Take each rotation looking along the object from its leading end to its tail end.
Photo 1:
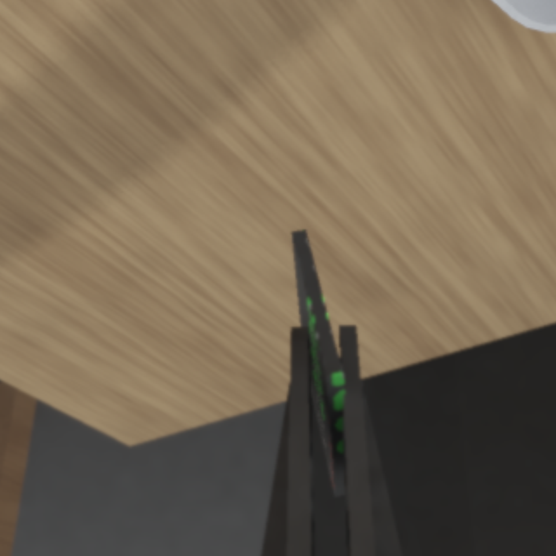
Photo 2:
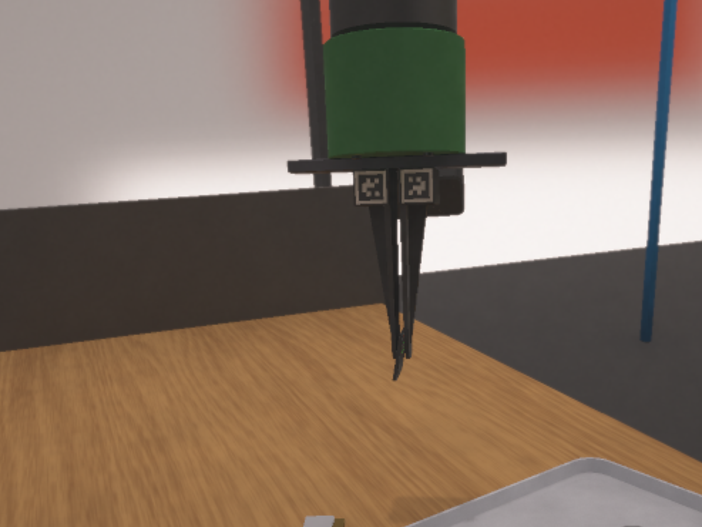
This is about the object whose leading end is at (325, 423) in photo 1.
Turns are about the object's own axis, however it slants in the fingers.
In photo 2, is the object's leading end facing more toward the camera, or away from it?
Toward
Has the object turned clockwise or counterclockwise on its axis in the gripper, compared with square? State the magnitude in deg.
10° clockwise
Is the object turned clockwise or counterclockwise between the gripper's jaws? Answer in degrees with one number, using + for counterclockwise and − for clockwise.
-10
